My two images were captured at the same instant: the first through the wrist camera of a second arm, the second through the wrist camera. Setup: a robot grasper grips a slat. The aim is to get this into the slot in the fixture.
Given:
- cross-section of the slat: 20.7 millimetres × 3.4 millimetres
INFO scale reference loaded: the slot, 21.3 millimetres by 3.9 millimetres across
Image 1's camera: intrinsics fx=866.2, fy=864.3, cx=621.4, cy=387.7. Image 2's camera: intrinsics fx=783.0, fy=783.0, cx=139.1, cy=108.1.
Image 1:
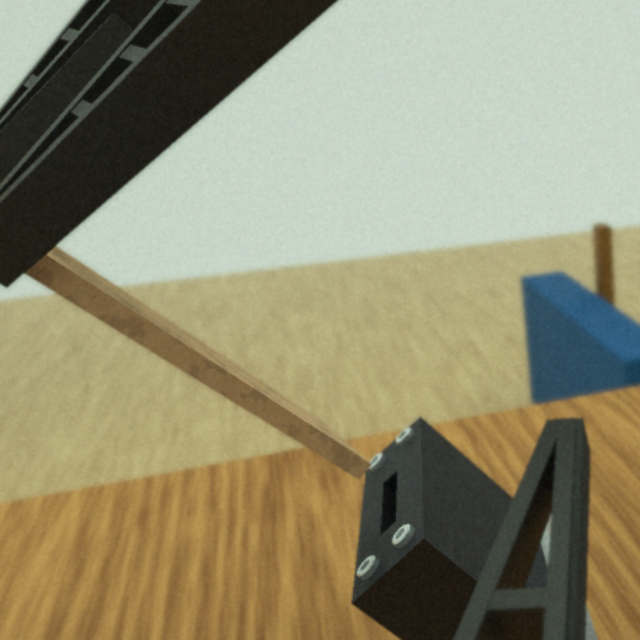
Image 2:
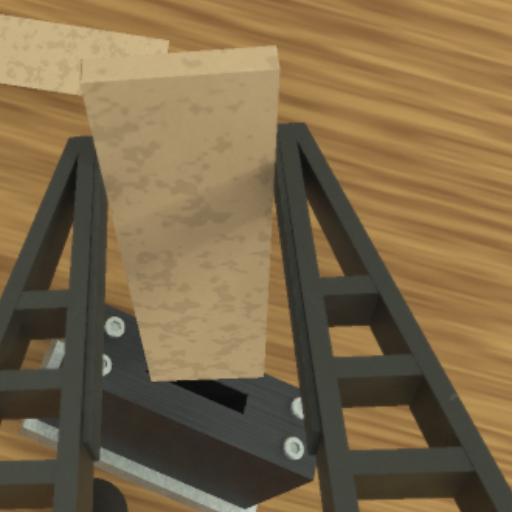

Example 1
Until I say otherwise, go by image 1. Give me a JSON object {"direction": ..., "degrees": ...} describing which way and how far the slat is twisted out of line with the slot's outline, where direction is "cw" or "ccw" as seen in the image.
{"direction": "ccw", "degrees": 18.2}
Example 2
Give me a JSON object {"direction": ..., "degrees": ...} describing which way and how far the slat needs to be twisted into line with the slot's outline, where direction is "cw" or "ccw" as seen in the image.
{"direction": "cw", "degrees": 18.2}
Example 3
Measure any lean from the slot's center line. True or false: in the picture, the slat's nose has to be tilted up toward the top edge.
False
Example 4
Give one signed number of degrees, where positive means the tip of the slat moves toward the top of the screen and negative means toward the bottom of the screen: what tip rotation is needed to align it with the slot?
-5.7
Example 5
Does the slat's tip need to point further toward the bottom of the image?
Yes
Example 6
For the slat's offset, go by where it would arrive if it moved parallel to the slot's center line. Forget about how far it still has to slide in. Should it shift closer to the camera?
No
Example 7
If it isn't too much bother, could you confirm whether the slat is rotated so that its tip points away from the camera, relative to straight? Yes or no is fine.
Yes
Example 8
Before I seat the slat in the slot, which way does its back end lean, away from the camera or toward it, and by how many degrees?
Toward the camera, by 20.7 degrees.
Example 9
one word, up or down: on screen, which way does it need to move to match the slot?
down
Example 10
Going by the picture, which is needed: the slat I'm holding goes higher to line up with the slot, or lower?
lower
